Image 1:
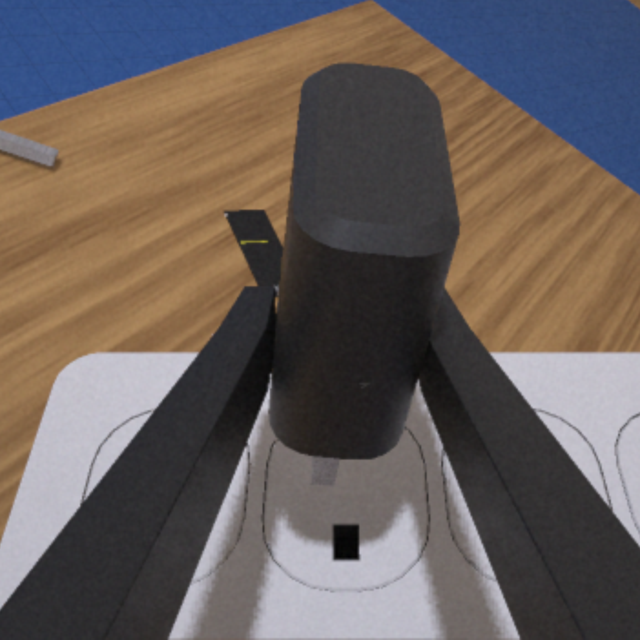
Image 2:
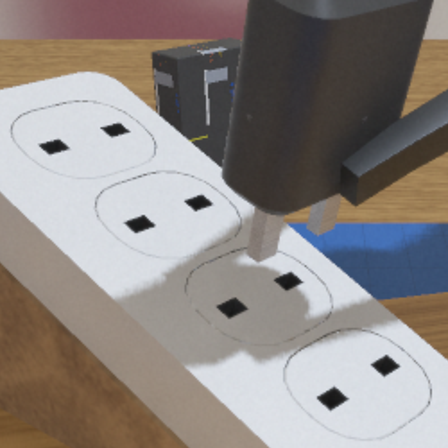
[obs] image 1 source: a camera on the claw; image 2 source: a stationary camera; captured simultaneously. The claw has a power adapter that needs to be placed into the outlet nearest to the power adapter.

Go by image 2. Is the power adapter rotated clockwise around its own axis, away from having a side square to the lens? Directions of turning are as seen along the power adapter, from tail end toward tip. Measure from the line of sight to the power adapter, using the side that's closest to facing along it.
yes
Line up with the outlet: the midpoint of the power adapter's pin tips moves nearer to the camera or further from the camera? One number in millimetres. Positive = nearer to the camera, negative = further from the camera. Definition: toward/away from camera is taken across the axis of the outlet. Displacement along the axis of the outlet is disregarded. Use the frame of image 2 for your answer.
-3.5
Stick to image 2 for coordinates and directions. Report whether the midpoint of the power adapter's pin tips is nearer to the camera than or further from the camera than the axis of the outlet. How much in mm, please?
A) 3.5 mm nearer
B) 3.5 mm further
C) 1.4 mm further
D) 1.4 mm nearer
A
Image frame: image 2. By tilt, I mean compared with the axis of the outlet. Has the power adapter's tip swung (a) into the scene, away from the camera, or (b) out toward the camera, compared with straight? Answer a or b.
b
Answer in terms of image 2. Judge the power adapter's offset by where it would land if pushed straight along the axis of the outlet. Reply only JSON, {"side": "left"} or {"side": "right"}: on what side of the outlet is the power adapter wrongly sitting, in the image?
{"side": "right"}
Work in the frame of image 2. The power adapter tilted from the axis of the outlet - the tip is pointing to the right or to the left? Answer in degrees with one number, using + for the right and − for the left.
7
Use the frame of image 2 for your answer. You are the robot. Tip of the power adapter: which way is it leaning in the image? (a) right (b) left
a
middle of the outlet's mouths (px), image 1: (345, 490)
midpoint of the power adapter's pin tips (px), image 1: (323, 420)
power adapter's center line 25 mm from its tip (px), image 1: (340, 329)
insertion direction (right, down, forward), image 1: [0.00, 0.77, 0.63]
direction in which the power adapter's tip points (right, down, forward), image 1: [-0.13, 0.77, 0.62]
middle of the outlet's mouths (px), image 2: (261, 294)
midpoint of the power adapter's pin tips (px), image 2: (291, 242)
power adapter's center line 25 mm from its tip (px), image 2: (311, 151)
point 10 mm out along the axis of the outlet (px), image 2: (271, 265)
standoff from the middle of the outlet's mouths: 21.4 mm
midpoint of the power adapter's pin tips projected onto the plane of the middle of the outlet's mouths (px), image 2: (268, 305)
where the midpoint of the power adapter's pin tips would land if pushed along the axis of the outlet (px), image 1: (325, 483)
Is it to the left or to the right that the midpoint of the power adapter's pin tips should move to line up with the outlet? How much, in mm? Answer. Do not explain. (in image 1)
4.1 mm right
